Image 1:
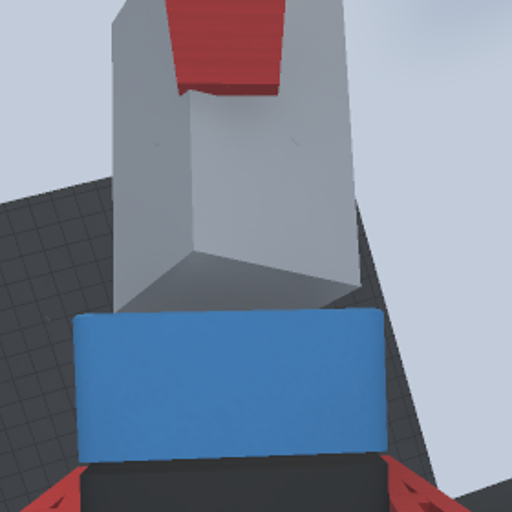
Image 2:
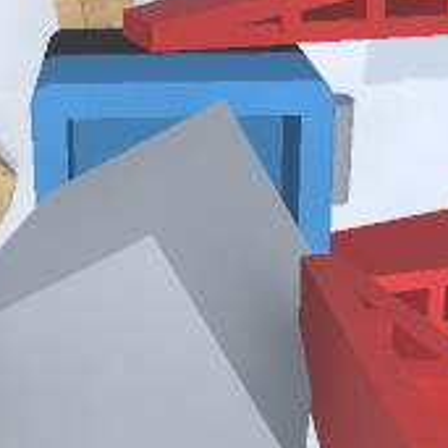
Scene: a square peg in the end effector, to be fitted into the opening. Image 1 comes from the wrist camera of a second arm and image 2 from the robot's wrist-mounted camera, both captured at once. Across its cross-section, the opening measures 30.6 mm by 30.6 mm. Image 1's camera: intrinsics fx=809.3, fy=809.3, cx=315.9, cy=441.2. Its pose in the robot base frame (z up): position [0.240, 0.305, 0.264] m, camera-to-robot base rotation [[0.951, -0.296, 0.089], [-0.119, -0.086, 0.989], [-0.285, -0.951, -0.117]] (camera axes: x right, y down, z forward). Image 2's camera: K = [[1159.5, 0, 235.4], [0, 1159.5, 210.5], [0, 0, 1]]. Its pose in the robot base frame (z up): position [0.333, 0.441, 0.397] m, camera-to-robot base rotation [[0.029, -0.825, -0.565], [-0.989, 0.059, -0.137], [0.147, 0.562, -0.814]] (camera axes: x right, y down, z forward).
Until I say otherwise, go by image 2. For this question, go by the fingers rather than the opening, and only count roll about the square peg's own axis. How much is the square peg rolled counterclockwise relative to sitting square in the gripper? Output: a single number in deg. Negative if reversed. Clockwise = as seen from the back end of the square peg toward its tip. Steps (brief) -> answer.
Across its tip, its midline runs from (134, 146) to (236, 318)
Square in the fingers, that would run from (185, 135) to (187, 327)
So it's rolled about 30° counterclockwise
Answer: 30
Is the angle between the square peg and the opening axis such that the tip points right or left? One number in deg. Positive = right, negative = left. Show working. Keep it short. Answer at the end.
Tip at (186, 234)
30 mm back along its center line: (142, 330)
If it were straight, that would be at (202, 332)
The difference has a component of 58.4 px left
At about 9.4 px/mm, that's 58.4 / 9.4 = 6.2 mm
Its back end leans asin(6.2 / 30) = 12° that way, so its tip points right
Answer: 12
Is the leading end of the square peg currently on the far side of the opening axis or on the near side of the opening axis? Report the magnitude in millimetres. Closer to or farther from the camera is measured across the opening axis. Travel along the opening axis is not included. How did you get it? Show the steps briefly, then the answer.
Image 2: tip at (186, 234), opening at (185, 227)
Image 1: tip at (234, 300), opening at (231, 327)
Let g be the gap along the axis, d the offset away from image 2's camera, and s the offset to the right in image 2
s ≈ 0.0 mm
In image 2 it looks 0.9 mm out along the axis: 0.35 g + 0.94 d = 0.9
In image 1 it looks 4.0 mm out along the axis: 0.99 g + 0.01 d + 0.11 s = 4.0
Solving: g = 4.0 mm, d = -0.5 mm
Answer: near side, 0.5 mm
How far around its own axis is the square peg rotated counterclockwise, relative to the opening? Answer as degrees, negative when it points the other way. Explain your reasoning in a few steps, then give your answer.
Across its tip, its midline runs from (134, 146) to (236, 318)
Matched to the opening, that would run from (185, 135) to (187, 327)
So it's rolled about 30° counterclockwise
Answer: 30
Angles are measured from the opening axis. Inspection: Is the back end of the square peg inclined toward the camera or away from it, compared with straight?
The back end is inclined 2° toward the camera.
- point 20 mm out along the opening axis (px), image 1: (226, 191)
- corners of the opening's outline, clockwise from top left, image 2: (66, 119), (301, 114), (295, 327), (75, 334)
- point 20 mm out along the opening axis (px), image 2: (195, 285)
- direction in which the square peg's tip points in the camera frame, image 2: [0.12, -0.32, 0.94]
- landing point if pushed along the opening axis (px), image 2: (184, 223)
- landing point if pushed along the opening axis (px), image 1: (235, 327)
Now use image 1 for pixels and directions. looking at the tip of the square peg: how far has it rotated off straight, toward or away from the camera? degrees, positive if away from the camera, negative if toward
-12°
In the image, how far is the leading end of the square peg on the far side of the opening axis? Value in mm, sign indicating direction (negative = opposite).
0.1
